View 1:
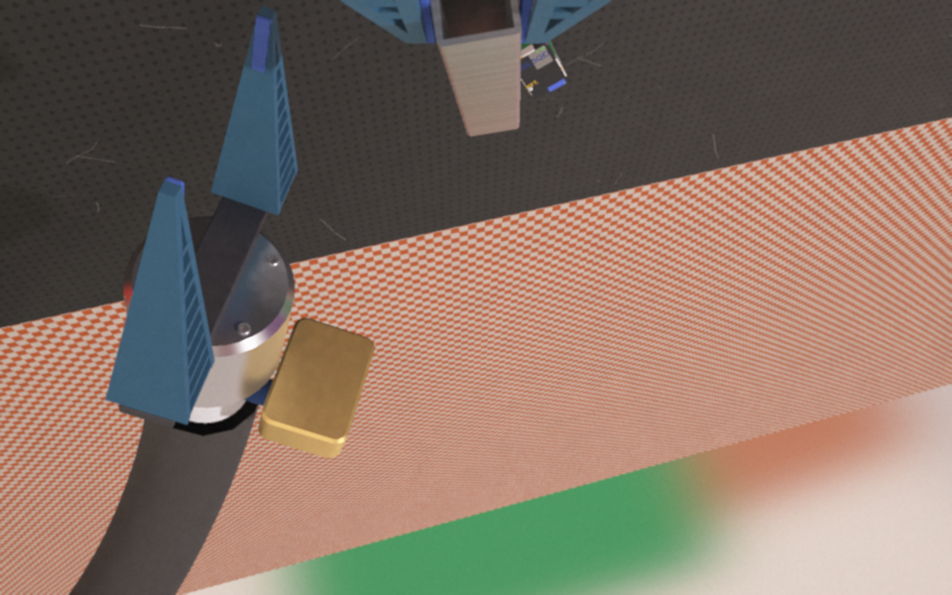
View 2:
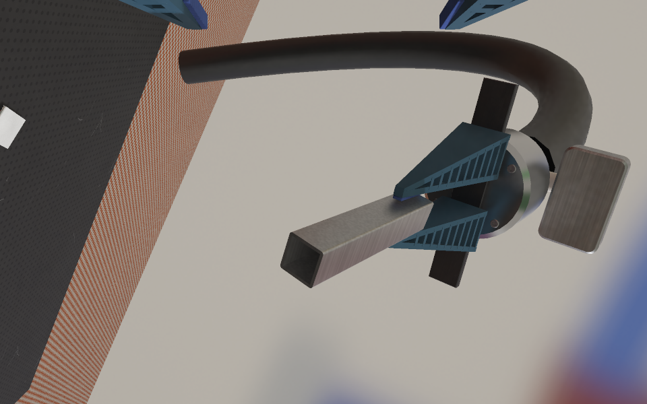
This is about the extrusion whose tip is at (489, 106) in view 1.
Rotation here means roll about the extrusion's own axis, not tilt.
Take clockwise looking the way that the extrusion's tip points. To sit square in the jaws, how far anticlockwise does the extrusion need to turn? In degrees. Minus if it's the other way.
-9
